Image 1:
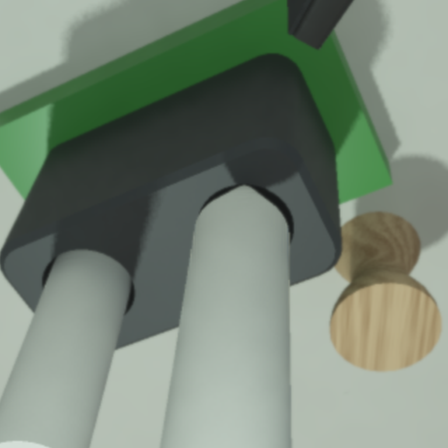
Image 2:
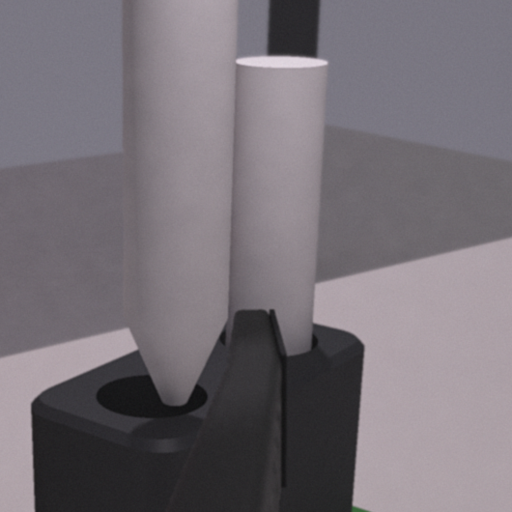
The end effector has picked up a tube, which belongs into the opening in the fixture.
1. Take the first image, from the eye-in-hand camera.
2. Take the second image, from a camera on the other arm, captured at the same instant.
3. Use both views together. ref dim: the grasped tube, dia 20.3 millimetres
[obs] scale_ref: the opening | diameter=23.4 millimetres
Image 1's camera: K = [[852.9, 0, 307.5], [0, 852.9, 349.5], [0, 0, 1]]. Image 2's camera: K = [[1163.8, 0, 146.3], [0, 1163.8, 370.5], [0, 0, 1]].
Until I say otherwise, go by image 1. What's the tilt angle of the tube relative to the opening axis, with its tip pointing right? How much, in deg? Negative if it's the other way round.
-1

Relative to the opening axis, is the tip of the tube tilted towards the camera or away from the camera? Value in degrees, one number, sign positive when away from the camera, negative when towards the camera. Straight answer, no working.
2

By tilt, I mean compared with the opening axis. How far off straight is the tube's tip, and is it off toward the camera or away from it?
2°, away from the camera

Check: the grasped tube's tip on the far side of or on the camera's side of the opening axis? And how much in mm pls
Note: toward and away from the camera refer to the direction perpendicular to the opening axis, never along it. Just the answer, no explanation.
camera's side, 10.3 mm
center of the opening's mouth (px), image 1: [245, 227]
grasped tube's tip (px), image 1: [244, 195]
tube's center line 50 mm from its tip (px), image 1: [235, 323]
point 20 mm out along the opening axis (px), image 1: [241, 274]
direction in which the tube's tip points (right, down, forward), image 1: [-0.02, -0.62, 0.79]
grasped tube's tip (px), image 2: [174, 400]
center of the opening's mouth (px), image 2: [151, 395]
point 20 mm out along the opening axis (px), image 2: [152, 304]
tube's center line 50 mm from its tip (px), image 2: [178, 153]
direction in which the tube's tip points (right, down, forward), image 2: [0.00, 0.92, 0.40]
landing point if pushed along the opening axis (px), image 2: [174, 413]
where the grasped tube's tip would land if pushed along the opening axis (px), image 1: [245, 189]
